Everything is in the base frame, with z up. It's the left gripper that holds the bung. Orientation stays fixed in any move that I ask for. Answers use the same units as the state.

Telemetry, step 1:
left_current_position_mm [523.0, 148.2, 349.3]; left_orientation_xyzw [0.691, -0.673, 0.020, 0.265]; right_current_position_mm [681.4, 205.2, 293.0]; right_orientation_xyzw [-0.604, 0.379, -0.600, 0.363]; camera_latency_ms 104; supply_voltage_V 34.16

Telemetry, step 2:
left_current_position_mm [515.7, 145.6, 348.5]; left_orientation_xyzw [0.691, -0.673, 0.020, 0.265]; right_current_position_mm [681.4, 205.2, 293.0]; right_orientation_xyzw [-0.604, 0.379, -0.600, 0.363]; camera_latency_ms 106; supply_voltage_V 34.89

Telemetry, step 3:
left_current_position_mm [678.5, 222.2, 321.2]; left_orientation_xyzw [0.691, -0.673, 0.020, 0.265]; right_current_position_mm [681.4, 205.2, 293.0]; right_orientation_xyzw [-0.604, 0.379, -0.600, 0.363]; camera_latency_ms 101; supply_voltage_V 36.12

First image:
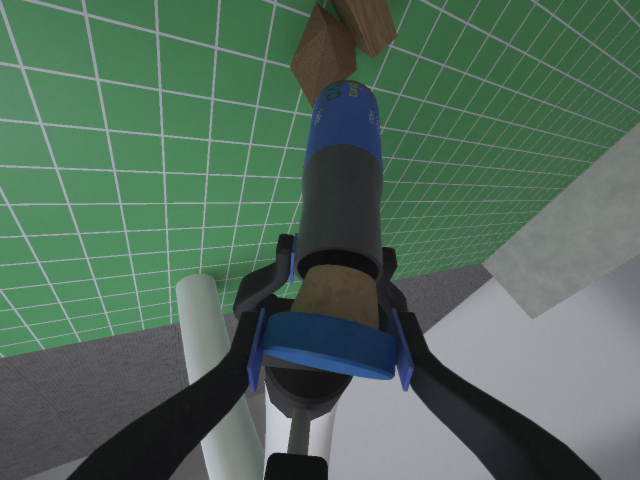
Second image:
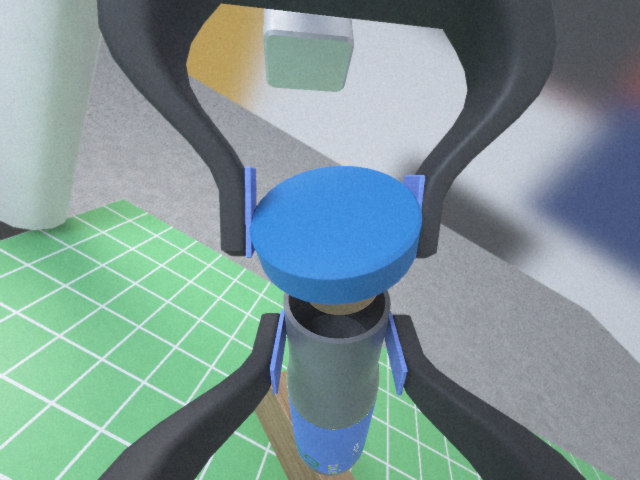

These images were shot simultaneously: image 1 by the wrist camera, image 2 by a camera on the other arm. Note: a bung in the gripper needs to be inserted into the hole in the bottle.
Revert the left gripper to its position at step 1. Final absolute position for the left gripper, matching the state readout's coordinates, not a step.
[523.0, 148.2, 349.3]
